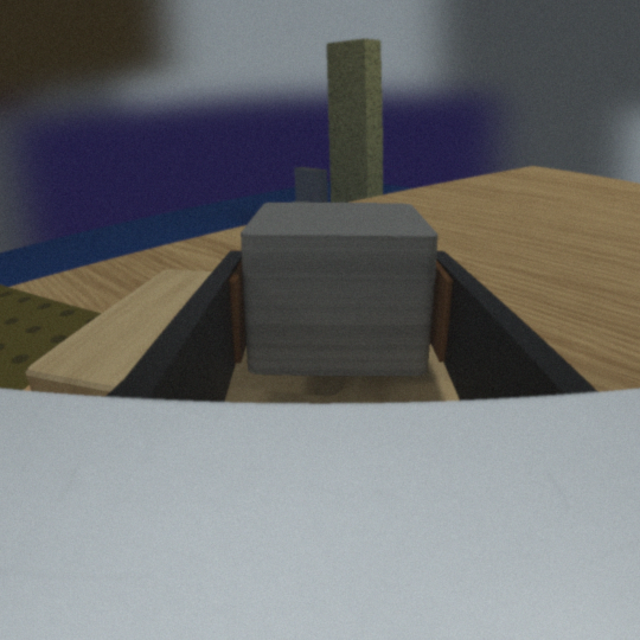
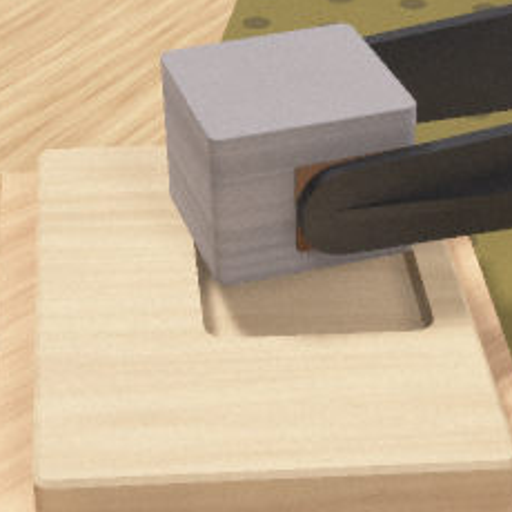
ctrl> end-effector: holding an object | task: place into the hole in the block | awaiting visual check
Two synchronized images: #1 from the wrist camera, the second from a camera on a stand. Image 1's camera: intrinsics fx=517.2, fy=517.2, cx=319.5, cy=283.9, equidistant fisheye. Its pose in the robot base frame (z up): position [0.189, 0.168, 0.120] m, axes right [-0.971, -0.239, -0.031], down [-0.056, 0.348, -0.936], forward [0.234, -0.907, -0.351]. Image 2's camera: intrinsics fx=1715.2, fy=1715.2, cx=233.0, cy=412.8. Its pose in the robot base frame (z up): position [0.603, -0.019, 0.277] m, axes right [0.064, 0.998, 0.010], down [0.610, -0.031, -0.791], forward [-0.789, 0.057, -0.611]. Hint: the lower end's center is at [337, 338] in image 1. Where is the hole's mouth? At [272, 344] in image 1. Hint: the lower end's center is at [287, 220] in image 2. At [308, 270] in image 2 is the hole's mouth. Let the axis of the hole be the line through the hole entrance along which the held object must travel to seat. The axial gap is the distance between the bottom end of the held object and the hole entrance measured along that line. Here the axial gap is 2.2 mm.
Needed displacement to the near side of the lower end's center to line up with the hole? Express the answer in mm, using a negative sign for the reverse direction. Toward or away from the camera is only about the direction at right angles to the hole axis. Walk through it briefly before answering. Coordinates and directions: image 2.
Image 2: lower end at [287, 220], hole at [308, 270]
Image 1: lower end at [337, 338], hole at [272, 344]
Let g be the gap along the axis, d the offset away from image 2's camera, and s the offset to the right in image 2
s ≈ -5.8 mm
In image 2 it looks 12.9 mm out along the axis: 0.84 g + 0.54 d = 12.9
In image 1 it looks 20.9 mm across the axis (right is positive): 0.89 d - 0.46 s = 20.9
Solving: g = 2.2 mm, d = 20.5 mm
Answer: +20.5
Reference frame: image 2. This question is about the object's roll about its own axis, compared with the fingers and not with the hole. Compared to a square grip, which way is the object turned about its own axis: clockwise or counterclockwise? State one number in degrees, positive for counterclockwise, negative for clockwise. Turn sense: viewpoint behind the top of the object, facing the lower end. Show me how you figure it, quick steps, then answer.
Across its lower end, its midline runs from [191, 237] to [381, 203]
Square in the fingers, that would run from [192, 238] to [380, 201]
So it's rolled about 1° clockwise
Answer: -1
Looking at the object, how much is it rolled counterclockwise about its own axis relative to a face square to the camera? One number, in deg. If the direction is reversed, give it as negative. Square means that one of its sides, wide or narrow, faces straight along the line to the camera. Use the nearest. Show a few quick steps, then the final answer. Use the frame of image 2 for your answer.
Across its lower end, its midline runs from [191, 237] to [381, 203]
Square to the camera, that would run from [188, 222] to [386, 217]
So it's rolled about 17° counterclockwise
Answer: +17
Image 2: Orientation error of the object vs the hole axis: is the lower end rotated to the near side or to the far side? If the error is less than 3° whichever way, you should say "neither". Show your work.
Lower end at [287, 220]
30 mm back along its center line: [285, 115]
If it were straight, that would be at [291, 116]
The difference has a component of 0.8 px to the far side
At about 1.9 px/mm, that's 0.8 / 1.9 = 0.4 mm
Its top leans asin(0.4 / 30) = 1° that way, so its lower end points to the near side
Answer: neither
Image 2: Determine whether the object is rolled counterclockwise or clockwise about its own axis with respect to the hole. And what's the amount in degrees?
11° counterclockwise
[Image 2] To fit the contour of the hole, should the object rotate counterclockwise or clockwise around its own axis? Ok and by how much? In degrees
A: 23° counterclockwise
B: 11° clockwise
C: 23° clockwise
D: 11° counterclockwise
B
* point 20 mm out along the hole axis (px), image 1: [268, 287]
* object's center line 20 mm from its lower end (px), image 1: [338, 279]
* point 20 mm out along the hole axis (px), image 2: [311, 201]
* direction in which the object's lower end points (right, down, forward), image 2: [0.04, 0.80, 0.60]
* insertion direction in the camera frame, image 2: [-0.01, 0.79, 0.61]
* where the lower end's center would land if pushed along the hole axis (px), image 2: [287, 227]
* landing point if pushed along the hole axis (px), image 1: [337, 344]
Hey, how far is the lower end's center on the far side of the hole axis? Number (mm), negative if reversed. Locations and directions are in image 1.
-2.7
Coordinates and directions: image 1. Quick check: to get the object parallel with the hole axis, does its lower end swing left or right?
right
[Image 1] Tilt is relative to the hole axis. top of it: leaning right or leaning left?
right
